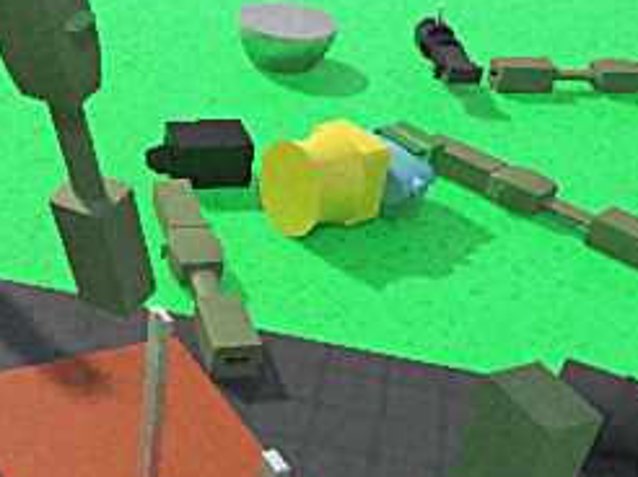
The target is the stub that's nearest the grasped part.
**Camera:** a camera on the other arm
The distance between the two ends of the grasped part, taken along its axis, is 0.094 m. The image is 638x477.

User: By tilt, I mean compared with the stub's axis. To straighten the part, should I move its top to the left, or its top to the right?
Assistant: Top to the right
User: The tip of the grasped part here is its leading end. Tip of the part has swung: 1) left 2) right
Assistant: 2
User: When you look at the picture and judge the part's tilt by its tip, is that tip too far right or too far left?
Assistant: The tip is too far right.
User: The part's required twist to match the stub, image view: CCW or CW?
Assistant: CW
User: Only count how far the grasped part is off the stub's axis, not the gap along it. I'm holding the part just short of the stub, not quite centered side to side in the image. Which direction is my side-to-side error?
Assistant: Leftward.
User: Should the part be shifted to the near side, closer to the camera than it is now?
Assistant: Yes
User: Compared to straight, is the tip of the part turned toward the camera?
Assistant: No
